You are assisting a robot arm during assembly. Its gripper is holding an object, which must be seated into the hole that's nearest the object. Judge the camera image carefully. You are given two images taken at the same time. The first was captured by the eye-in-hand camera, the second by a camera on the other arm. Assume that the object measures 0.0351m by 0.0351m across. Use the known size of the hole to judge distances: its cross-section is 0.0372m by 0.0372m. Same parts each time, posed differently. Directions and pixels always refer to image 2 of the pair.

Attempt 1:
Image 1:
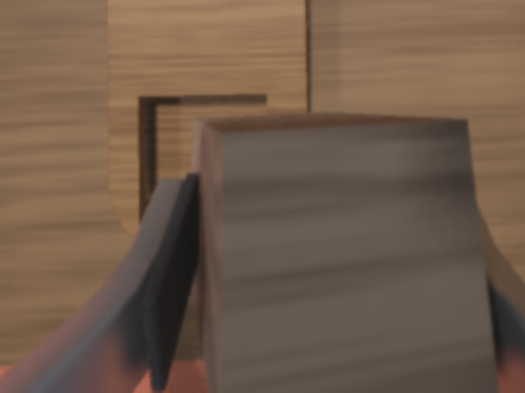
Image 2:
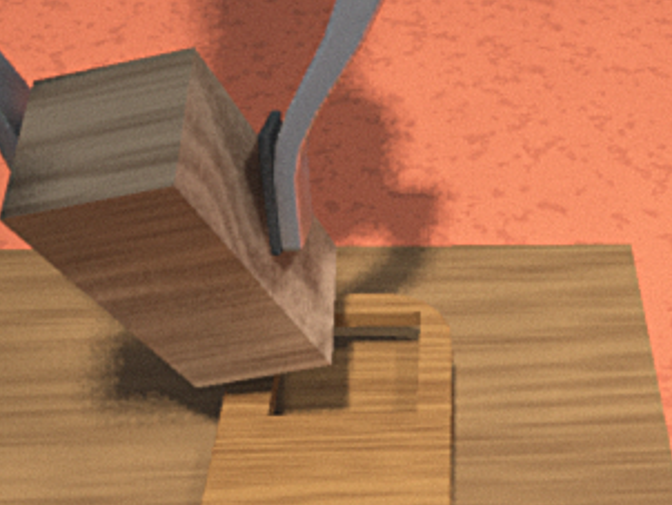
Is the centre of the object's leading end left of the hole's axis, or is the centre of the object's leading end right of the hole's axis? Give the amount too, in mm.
17.8 mm left
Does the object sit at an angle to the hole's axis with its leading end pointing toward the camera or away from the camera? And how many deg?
11° away
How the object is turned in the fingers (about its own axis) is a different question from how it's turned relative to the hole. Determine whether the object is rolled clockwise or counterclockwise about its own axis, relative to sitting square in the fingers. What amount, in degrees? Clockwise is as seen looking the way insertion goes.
2° counterclockwise
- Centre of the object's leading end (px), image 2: [268, 315]
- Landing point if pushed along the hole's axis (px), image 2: [277, 359]
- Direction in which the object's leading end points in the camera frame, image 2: [0.18, 0.48, 0.86]
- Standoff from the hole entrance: 16.6 mm

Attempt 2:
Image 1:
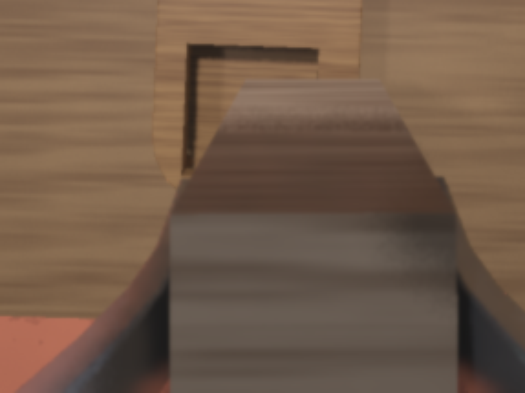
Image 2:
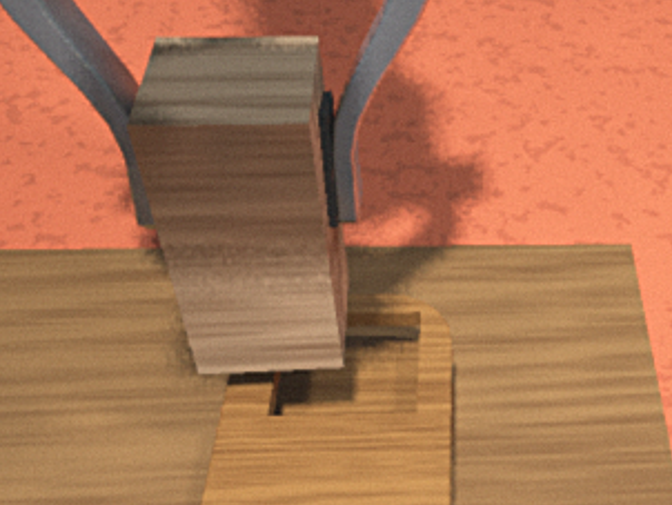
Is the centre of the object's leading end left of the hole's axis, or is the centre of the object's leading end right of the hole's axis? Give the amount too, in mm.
16.1 mm left
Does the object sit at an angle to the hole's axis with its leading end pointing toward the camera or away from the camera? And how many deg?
0°
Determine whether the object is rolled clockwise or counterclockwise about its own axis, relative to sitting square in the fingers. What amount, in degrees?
0°
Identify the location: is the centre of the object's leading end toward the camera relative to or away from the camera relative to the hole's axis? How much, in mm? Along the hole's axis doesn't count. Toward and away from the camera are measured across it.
9.2 mm away
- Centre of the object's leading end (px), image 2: [277, 321]
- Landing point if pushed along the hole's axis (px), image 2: [282, 346]
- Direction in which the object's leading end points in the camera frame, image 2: [-0.07, 0.71, 0.70]
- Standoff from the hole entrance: 9.5 mm

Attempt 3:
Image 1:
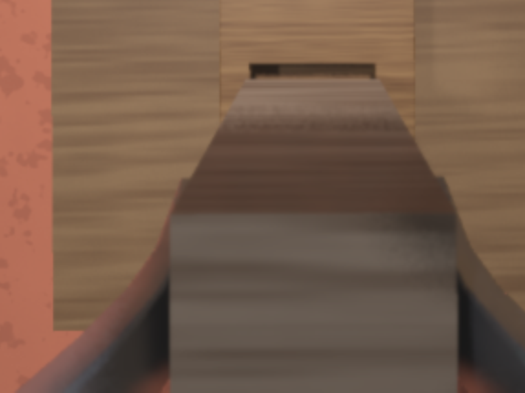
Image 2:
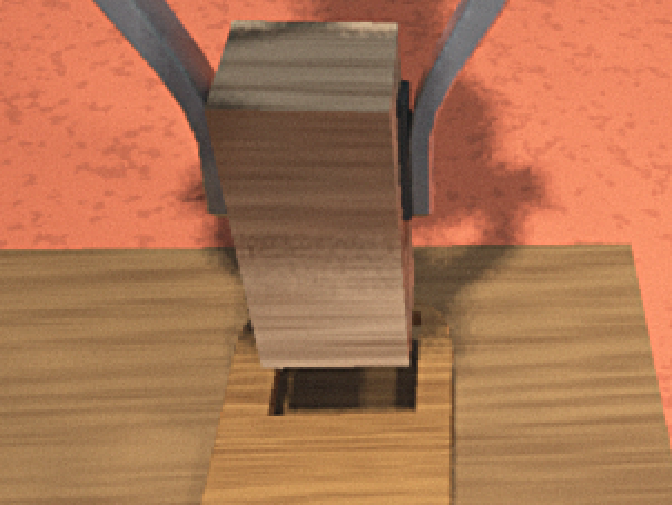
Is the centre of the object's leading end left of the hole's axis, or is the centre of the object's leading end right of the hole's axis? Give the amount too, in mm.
0.0 mm
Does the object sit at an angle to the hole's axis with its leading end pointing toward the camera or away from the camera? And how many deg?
0°
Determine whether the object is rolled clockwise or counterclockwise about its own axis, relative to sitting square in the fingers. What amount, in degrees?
0°
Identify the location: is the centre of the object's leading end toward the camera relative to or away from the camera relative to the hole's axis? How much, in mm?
0.0 mm
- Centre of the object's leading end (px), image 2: [342, 316]
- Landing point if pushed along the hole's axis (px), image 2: [348, 361]
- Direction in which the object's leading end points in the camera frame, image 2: [-0.07, 0.71, 0.70]
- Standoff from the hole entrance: 16.6 mm

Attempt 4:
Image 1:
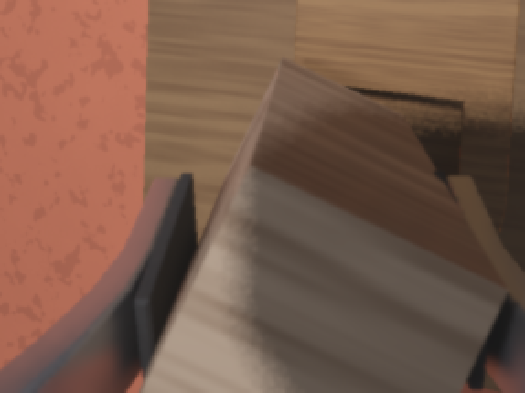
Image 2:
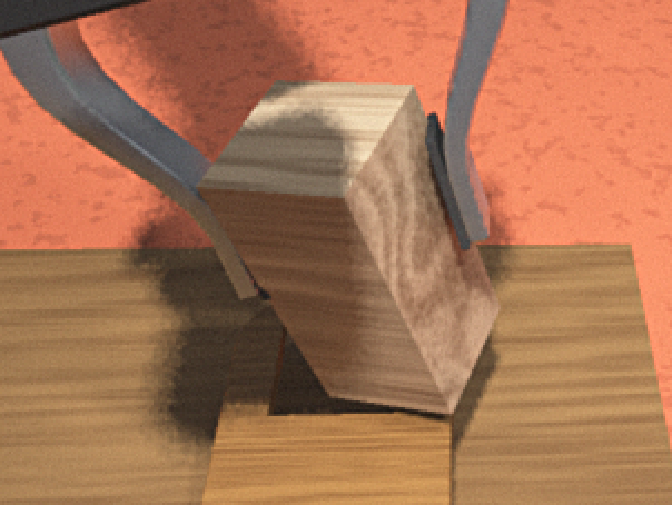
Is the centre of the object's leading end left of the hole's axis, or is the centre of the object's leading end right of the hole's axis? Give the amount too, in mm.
17.8 mm right
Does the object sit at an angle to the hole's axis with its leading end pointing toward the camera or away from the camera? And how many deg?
1° away
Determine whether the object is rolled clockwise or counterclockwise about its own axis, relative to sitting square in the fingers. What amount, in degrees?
26° clockwise
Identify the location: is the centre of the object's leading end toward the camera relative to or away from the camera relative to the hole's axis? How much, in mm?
6.0 mm toward
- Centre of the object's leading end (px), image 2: [416, 351]
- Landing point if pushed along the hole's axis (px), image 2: [417, 369]
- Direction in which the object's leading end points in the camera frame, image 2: [0.19, 0.64, 0.74]
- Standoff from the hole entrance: 7.1 mm

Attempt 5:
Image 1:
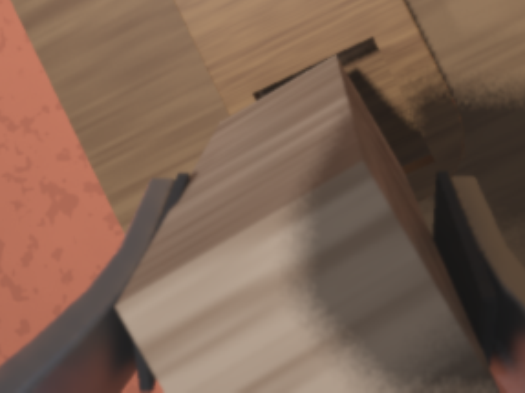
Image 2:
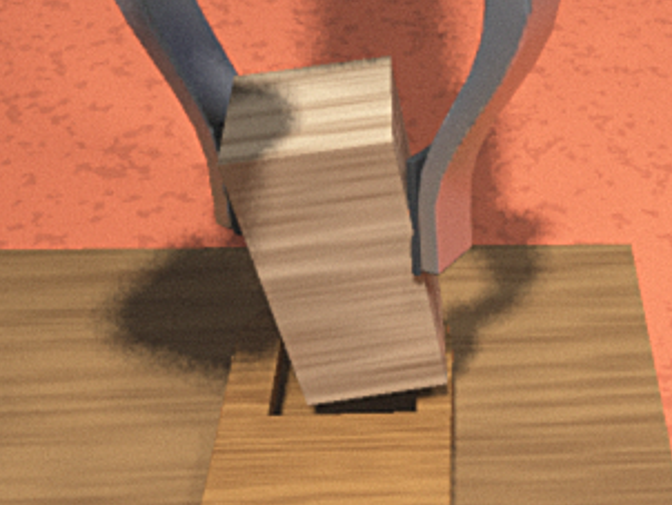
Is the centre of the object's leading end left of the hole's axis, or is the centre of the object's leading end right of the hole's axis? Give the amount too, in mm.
8.0 mm right
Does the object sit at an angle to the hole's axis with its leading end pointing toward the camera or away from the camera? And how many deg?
2° toward
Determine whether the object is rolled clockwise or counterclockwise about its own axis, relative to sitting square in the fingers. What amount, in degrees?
30° counterclockwise
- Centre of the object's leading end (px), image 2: [377, 345]
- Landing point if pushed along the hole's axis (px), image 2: [379, 361]
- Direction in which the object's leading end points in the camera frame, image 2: [0.06, 0.72, 0.70]
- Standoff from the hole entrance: 6.3 mm
